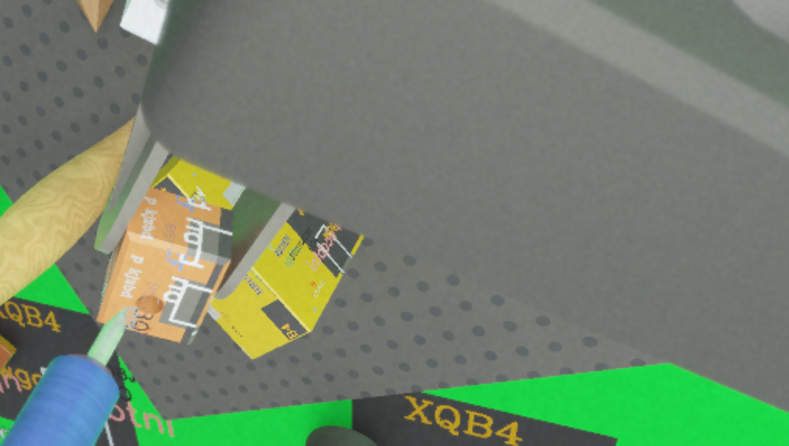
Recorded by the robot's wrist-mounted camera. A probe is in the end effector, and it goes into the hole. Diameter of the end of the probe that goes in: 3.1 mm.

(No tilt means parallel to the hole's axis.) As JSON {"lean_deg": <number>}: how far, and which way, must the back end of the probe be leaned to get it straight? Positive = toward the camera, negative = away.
{"lean_deg": 5}
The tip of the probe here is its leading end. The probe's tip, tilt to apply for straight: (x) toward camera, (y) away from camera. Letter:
y
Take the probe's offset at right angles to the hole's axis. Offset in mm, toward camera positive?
29.7 mm
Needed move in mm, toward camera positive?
-29.7 mm
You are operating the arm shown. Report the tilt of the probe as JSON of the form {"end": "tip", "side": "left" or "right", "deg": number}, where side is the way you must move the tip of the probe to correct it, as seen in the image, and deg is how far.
{"end": "tip", "side": "left", "deg": 16}
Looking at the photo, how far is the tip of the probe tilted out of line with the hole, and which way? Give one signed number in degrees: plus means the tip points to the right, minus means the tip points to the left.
16°
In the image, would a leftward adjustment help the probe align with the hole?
No
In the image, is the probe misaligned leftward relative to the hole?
Yes
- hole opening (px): (149, 305)
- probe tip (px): (126, 307)
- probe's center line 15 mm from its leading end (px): (84, 380)
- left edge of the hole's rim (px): (135, 303)
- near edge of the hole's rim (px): (151, 296)
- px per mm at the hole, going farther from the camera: 3.3
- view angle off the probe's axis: 54°
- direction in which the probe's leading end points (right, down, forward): [0.35, -0.68, 0.64]
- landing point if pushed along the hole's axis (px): (145, 191)
